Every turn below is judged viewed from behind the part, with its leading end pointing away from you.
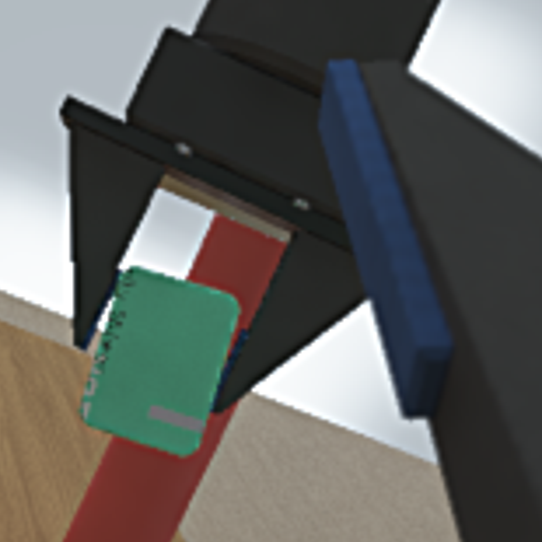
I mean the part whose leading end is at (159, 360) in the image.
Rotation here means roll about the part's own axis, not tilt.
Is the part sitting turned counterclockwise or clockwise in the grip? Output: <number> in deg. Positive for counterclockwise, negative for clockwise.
-8
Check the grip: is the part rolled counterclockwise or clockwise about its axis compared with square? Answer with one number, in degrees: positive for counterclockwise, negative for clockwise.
-8
